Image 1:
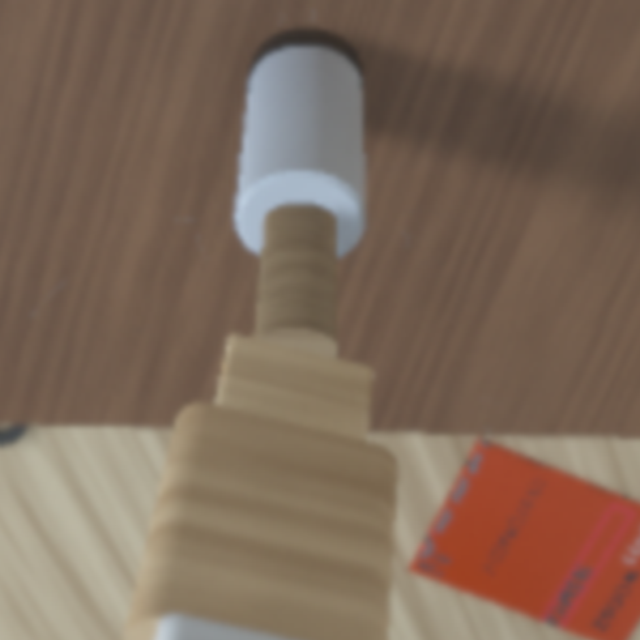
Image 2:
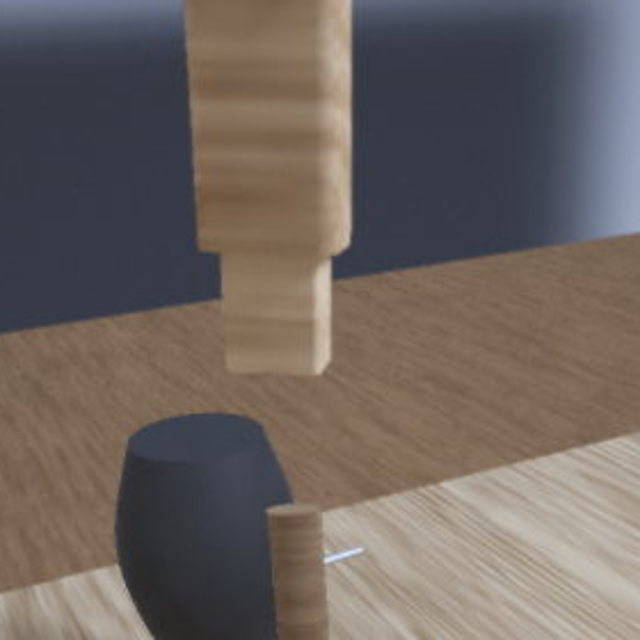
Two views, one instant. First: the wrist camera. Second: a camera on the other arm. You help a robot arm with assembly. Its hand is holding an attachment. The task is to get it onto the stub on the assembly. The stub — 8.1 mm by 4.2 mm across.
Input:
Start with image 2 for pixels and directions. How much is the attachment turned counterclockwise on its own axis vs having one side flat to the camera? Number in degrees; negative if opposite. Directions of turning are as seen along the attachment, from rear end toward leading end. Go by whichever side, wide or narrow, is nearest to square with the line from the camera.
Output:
-14

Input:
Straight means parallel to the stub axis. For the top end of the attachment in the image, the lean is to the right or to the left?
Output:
right

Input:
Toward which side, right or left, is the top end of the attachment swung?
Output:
right

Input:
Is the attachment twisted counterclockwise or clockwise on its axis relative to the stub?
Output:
Clockwise

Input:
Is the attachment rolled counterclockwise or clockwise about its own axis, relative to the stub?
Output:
Clockwise

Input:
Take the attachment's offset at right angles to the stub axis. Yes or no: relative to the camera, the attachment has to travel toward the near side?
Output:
No

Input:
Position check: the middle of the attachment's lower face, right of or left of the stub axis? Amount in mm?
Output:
Left, 0.4 mm

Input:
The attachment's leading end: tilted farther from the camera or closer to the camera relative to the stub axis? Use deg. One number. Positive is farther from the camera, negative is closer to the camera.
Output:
-1

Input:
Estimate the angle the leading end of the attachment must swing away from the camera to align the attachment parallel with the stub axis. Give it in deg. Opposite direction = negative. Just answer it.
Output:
1
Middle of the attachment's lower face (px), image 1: (291, 394)
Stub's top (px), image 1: (295, 349)
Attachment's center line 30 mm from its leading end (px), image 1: (260, 596)
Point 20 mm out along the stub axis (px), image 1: (291, 449)
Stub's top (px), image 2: (293, 509)
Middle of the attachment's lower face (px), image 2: (279, 366)
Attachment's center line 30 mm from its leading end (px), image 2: (272, 117)
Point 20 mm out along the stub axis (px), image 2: (282, 379)
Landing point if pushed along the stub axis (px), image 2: (292, 531)
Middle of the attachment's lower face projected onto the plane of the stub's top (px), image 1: (296, 275)
